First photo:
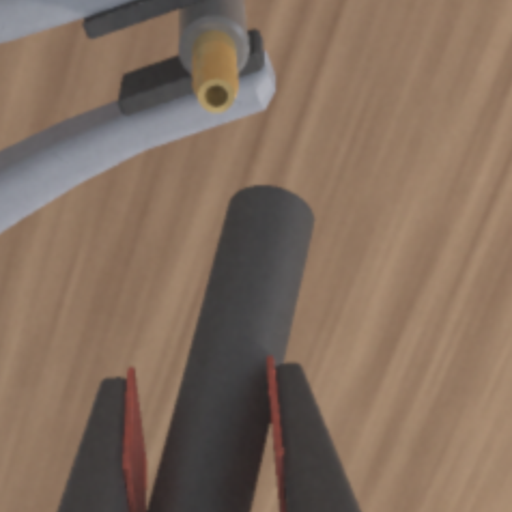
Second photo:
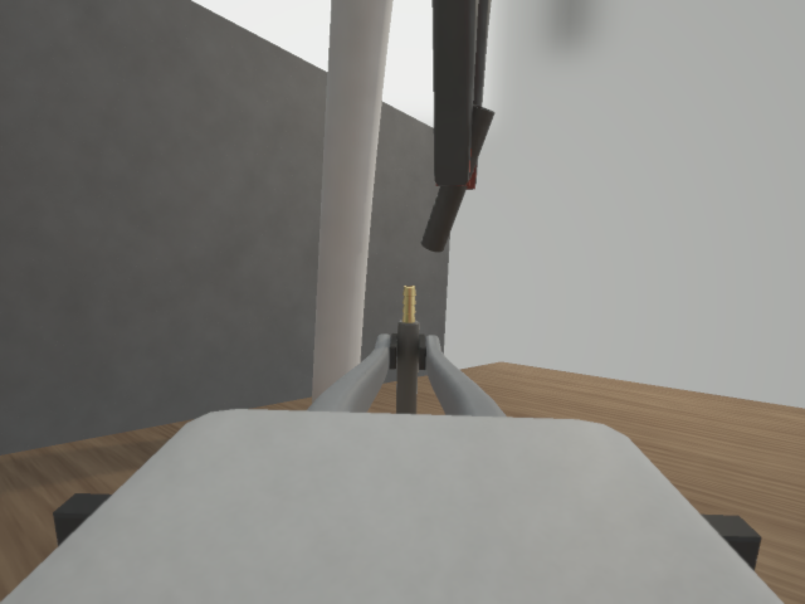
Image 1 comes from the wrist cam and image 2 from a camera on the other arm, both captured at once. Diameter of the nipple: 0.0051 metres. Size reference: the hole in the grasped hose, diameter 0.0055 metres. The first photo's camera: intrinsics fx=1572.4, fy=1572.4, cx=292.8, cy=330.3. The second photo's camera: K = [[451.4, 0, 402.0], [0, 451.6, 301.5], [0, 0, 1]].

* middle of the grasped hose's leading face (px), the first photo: (271, 213)
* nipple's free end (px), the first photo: (216, 96)
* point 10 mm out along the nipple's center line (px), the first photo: (218, 134)
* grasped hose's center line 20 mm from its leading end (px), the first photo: (233, 369)
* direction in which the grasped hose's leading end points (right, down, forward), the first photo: [0.17, -0.79, 0.59]
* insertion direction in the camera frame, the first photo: [-0.06, -0.52, 0.85]
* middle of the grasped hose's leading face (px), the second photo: (432, 246)
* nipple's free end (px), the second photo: (409, 286)
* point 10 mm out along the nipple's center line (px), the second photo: (410, 260)
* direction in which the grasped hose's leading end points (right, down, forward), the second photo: [-0.29, 0.83, 0.49]
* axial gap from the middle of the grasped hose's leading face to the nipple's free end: 15.0 mm
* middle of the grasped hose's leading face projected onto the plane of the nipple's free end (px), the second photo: (430, 286)
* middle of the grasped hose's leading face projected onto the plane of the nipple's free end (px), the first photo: (264, 151)
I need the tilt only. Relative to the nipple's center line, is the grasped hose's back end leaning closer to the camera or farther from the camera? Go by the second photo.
closer
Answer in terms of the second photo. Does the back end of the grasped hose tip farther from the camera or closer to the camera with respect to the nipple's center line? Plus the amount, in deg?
20 degrees closer
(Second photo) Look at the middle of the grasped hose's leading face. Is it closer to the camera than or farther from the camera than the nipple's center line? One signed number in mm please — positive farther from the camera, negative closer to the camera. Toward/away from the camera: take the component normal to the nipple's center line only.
+2.8
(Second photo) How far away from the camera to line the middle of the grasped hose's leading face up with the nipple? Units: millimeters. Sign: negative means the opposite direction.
-2.8
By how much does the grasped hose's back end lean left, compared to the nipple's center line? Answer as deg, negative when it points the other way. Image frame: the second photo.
-16
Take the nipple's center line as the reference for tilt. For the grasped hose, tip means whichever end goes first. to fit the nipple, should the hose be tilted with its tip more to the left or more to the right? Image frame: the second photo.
right
